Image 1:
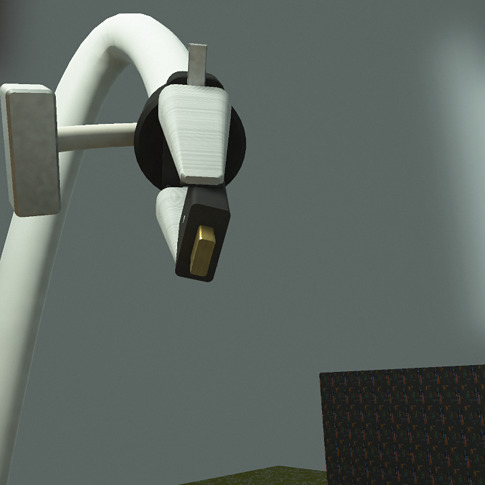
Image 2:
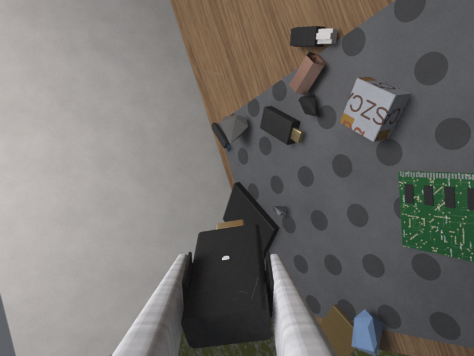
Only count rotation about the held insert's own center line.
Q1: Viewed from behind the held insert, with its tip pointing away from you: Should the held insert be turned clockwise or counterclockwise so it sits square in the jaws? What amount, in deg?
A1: clockwise, 11°
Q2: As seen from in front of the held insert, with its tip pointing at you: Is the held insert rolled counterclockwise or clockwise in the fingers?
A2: clockwise
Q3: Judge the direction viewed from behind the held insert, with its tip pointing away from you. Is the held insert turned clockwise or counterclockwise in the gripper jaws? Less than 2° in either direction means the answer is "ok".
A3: counterclockwise
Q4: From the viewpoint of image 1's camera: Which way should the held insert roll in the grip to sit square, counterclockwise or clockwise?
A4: counterclockwise
